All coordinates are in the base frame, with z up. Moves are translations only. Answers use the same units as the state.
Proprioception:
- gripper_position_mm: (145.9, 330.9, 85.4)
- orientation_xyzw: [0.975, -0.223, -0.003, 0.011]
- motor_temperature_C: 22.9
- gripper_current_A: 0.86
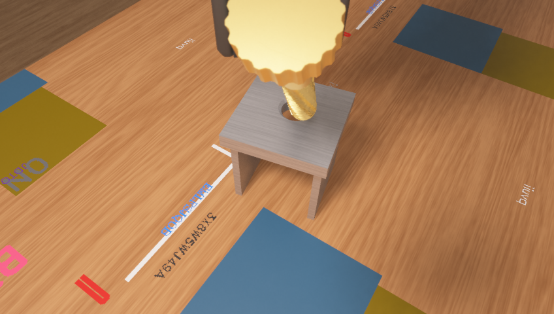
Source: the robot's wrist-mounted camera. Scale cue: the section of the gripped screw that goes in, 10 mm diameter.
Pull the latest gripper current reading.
0.86 A
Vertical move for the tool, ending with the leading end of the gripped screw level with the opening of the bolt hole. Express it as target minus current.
(0.0, 0.0, -2.5)
